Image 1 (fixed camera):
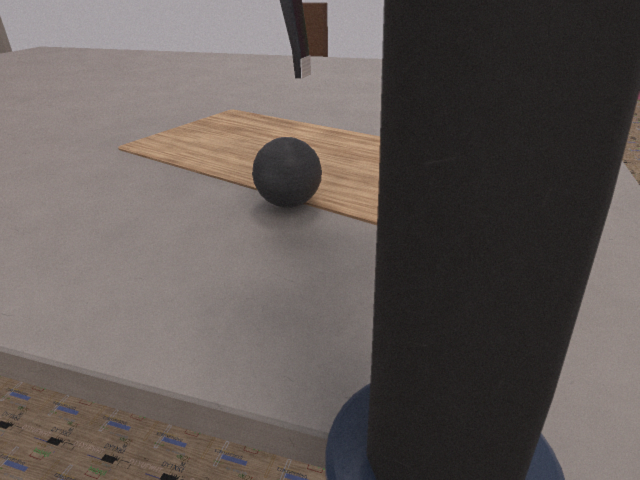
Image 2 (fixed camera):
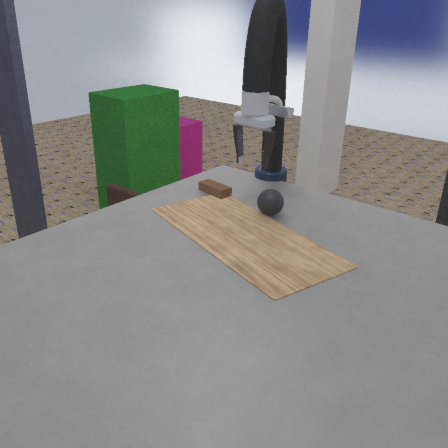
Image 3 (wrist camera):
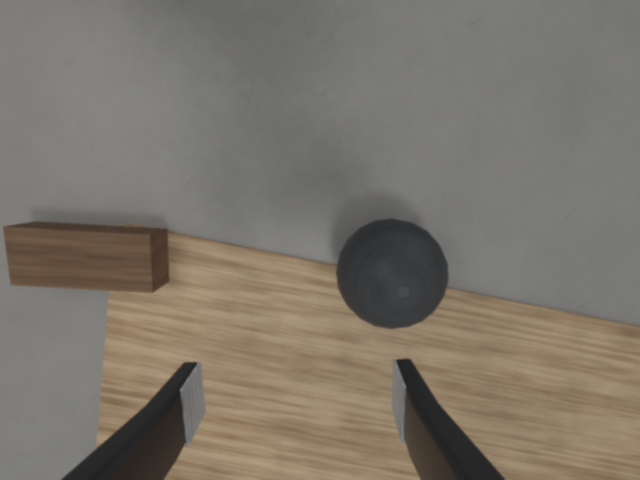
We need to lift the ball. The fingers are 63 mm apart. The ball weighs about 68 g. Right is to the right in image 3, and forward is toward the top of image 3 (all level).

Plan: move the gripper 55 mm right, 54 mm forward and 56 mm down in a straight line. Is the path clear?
Yes
